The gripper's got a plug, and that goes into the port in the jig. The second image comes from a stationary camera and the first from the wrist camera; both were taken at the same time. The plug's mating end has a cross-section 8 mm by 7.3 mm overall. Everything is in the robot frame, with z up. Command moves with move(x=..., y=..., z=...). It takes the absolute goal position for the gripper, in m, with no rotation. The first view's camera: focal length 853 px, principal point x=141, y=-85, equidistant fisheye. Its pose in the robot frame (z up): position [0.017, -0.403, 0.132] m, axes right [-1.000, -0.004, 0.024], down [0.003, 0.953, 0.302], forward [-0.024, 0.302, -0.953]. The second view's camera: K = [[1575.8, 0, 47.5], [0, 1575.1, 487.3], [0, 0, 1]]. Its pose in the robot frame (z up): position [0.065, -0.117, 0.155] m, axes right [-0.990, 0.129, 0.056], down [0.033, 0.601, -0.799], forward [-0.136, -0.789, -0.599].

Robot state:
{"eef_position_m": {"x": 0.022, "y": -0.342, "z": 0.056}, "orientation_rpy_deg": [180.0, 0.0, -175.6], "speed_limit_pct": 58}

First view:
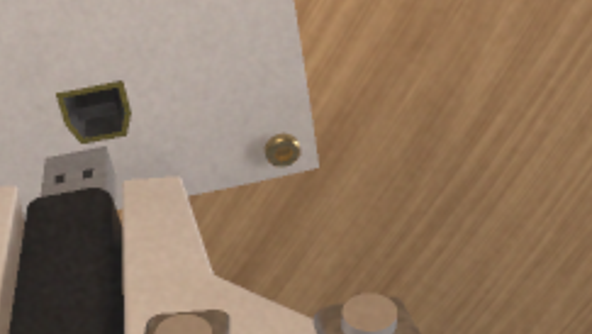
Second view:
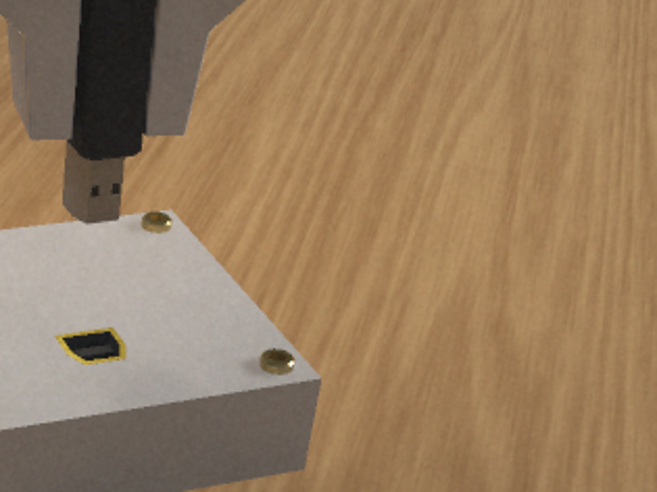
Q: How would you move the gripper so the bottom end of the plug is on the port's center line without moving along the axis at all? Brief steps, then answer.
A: Now at {"x": 0.022, "y": -0.342, "z": 0.056}
Move by {"x": -0.001, "y": 0.004, "z": 0.000}
x: 0.022 - 0.001 = 0.021
y: -0.342 + 0.004 = -0.338
z: 0.056 + 0.000 = 0.056
Answer: move(x=0.021, y=-0.338, z=0.056)
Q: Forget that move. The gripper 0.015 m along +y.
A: move(x=0.022, y=-0.327, z=0.056)
